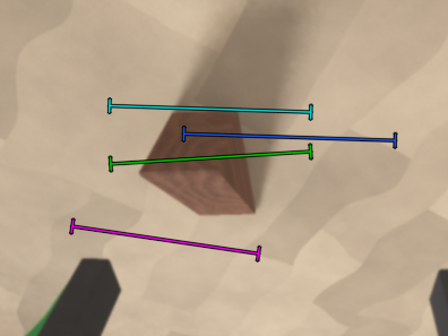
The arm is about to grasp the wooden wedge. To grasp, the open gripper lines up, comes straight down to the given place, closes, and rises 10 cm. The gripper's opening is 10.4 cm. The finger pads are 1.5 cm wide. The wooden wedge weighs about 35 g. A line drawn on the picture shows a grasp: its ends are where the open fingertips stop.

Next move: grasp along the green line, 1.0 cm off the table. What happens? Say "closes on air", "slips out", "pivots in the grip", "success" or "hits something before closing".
success
